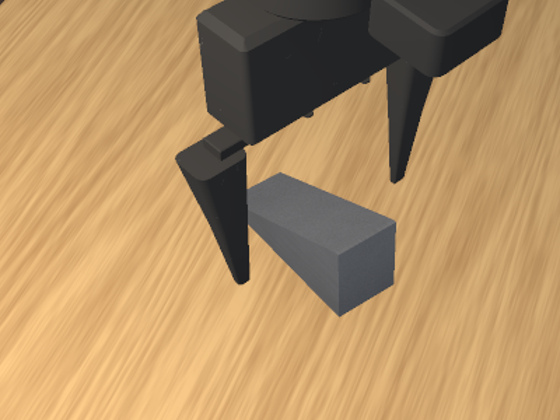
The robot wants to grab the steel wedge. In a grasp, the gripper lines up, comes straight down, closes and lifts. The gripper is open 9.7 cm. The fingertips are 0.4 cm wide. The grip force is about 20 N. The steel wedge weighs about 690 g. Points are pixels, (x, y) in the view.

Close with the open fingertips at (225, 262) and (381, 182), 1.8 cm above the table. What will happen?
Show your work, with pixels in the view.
Way in: clear.
The fingers overlap it by 0.8 cm from their tips.
Width at the pads: 3.5 cm
Once gripped, the pads press on it head-on.
Weight: about 690 g
Center of mass: (324, 238), 1.3 cm horizontally from the middle of where it's gripped
The pads can hold that.
Answer: It's held firmly, and lifts cleanly.
